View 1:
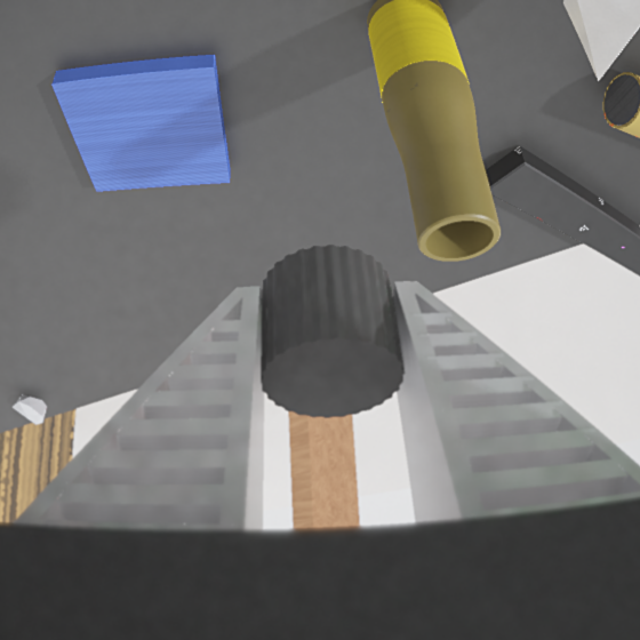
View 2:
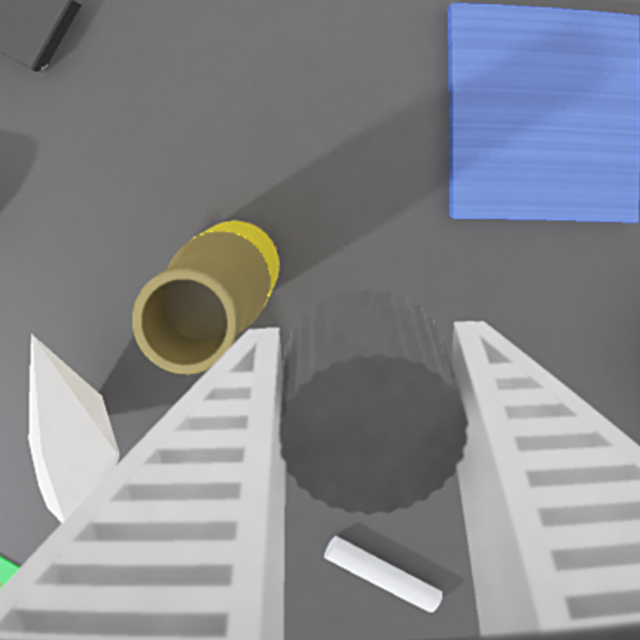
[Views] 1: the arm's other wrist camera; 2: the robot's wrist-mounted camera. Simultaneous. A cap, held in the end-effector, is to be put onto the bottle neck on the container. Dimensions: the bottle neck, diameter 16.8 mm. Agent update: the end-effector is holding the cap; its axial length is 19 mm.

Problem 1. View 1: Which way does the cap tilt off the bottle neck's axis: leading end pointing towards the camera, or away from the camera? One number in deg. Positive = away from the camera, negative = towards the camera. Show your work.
Leading end at (326, 291)
10 mm back along its center line: (329, 336)
If it were straight, that would be at (329, 343)
The difference has a component of 5.8 px towards the camera
At about 2.52 px/mm, that's 5.8 / 2.52 = 2.3 mm
Its back end leans asin(2.3 / 10) = 13° that way, so its leading end points away from the camera
=> 13
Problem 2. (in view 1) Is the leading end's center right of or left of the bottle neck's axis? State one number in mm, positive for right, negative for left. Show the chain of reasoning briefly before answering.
Leading end at (326, 291), bottle neck at (459, 240)
Gap along the axis ≈ 12.6 mm
Pushed straight on, it lands at (321, 232)
Its miss has a component of 135.9 px left
Scale that way ≈ 5.23 px/mm
Offset = 135.9 / 5.23 = 26.0 mm
=> -26.0
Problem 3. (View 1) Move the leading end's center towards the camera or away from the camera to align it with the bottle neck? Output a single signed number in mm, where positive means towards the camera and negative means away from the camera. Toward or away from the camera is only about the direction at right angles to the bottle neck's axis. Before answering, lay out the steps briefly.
View 1: leading end at (326, 291), bottle neck at (459, 240)
View 2: leading end at (365, 364), bottle neck at (184, 322)
Let g be the gap along the axis, d the offset away from view 1's camera, and s the offset to the right in view 1
s ≈ -26.0 mm
In view 1 it looks 4.1 mm out along the axis: 0.85 g + 0.52 d + 0.06 s = 4.1
In view 2 it looks 22.5 mm across the axis (right is positive): -0.83 d - 0.56 s = 22.5
Solving: g = 12.5 mm, d = -9.6 mm
=> -9.6
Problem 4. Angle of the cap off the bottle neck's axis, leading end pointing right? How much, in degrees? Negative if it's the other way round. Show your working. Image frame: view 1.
Leading end at (326, 291)
10 mm back along its center line: (329, 336)
If it were straight, that would be at (329, 343)
The difference has a component of 2.0 px right
At about 5.94 px/mm, that's 2.0 / 5.94 = 0.3 mm
Its back end leans asin(0.3 / 10) = 2° that way, so its leading end points left
=> -2
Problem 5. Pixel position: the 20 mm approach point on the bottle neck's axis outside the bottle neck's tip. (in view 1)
(477, 332)
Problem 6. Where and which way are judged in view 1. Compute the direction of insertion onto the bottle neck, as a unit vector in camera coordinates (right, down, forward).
[-0.04, -0.91, 0.42]
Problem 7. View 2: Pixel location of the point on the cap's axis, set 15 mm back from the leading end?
(372, 421)
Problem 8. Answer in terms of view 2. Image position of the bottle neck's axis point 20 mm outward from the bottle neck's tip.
(157, 353)
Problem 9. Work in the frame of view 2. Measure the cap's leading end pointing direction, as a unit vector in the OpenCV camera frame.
[0.00, -0.49, 0.87]
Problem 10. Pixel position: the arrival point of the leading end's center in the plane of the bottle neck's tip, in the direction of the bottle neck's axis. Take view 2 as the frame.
(361, 343)
